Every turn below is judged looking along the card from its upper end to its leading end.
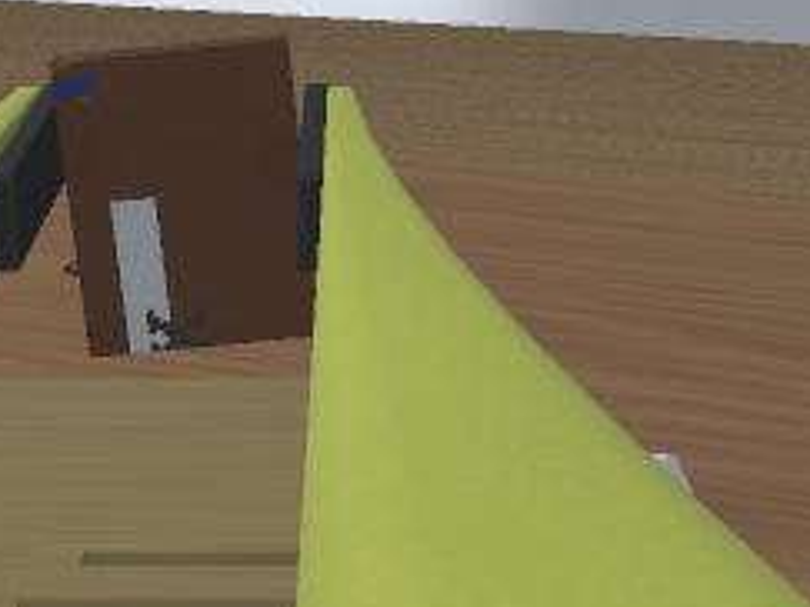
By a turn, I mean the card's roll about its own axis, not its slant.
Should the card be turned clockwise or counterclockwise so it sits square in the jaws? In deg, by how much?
0°
